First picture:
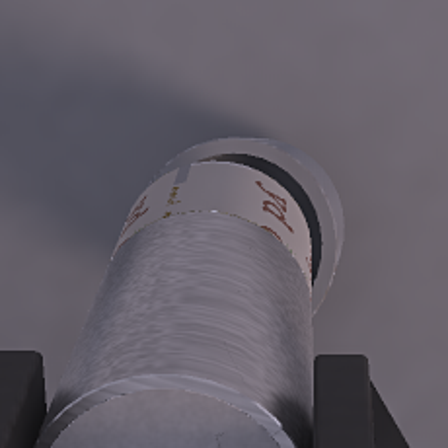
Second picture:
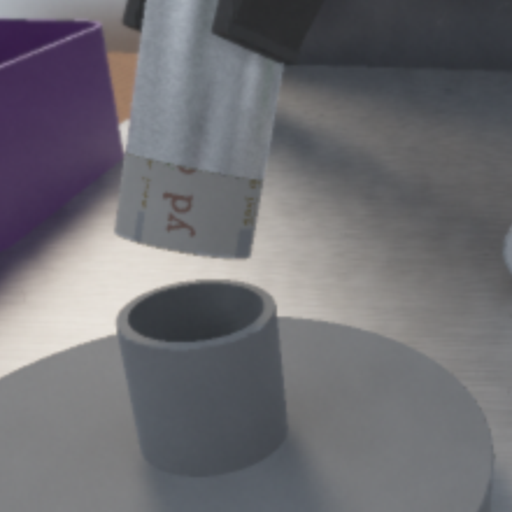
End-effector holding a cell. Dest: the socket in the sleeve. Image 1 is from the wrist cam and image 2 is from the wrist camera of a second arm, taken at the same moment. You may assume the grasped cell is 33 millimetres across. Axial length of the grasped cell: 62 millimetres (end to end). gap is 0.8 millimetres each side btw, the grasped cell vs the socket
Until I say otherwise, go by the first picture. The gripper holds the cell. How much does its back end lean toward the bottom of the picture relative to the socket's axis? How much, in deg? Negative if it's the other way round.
21

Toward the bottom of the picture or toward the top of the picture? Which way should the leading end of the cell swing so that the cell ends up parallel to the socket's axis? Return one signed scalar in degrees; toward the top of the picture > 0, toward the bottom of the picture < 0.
-21

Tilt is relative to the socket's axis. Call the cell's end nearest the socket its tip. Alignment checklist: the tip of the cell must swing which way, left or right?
right

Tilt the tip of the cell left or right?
Right
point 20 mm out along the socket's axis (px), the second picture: [186, 239]
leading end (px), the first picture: [216, 249]
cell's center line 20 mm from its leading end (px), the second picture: [196, 166]
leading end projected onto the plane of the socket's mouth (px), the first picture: [232, 238]
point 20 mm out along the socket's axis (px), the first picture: [215, 256]
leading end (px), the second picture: [183, 245]

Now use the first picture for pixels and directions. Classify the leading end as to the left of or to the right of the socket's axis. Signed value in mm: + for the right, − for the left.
0
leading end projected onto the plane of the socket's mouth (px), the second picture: [193, 312]
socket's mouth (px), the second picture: [197, 310]

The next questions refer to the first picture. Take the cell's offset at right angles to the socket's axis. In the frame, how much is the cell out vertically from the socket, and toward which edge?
1 mm, toward the top edge

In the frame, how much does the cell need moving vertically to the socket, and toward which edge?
1 mm, toward the bottom edge
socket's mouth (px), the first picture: [232, 244]
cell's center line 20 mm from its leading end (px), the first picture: [204, 311]

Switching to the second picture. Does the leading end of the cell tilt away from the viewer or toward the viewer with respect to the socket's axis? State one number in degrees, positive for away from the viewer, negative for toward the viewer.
-14

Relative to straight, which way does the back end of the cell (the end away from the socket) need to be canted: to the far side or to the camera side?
Camera side
